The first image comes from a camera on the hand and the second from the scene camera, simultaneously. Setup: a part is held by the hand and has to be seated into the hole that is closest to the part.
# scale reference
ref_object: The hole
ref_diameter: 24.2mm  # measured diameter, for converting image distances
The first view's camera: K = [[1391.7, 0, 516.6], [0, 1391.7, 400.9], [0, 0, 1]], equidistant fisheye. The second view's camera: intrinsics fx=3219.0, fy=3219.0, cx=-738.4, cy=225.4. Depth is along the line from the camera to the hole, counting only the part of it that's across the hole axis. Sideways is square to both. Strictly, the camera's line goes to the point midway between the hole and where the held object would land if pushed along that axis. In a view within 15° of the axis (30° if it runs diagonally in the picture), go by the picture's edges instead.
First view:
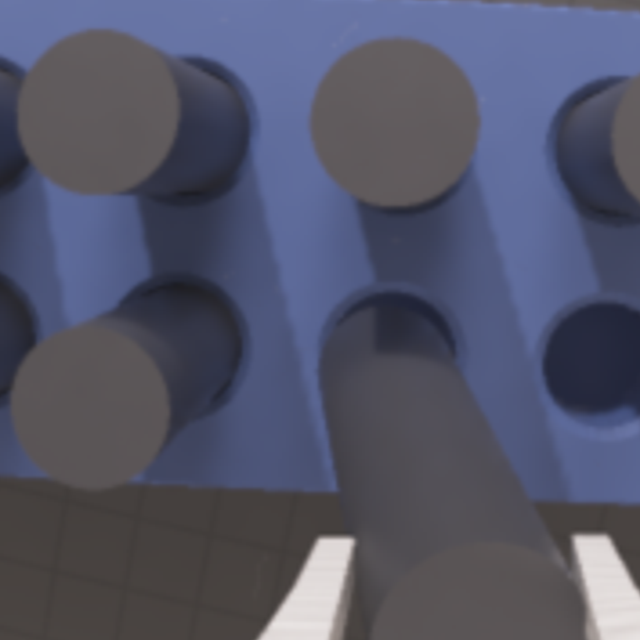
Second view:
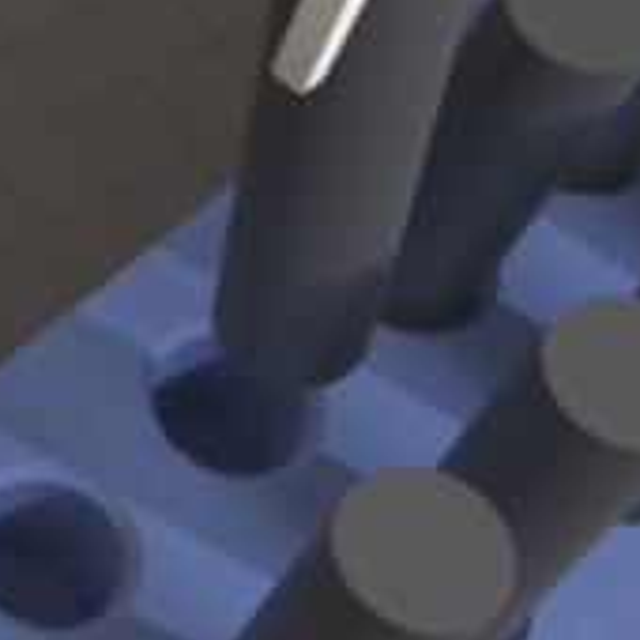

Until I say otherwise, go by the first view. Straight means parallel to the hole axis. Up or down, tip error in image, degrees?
Up 8°
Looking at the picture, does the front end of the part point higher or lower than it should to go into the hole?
higher
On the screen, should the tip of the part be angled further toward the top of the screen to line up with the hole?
No
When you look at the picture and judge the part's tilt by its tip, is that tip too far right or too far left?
The tip is too far left.
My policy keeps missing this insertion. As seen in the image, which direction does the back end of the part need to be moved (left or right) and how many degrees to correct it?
Left, 7 degrees
